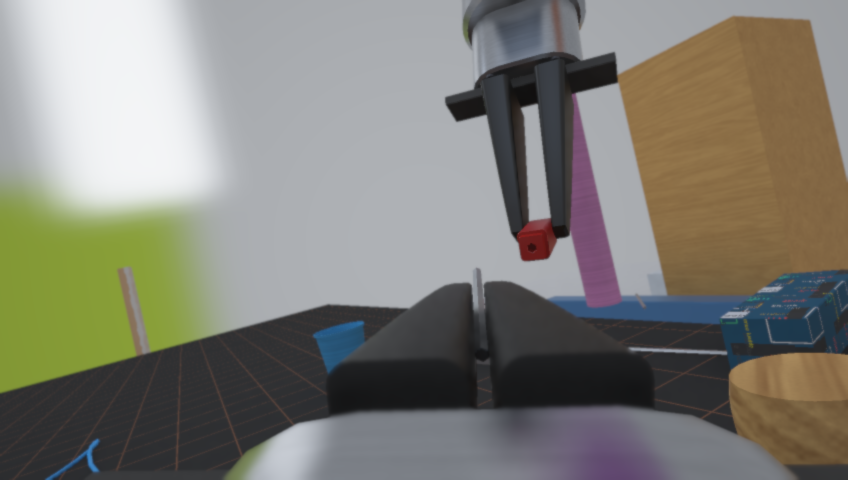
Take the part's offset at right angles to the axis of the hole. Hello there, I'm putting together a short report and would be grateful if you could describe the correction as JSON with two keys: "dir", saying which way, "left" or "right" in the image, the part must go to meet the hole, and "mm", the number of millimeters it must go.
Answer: {"dir": "right", "mm": 17.2}
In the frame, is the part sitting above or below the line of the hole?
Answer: Below
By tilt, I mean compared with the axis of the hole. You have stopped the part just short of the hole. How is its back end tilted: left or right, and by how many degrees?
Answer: Right, 15°
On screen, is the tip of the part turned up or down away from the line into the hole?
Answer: down
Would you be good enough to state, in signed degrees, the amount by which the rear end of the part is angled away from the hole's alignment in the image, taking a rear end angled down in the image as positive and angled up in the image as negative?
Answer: -2°
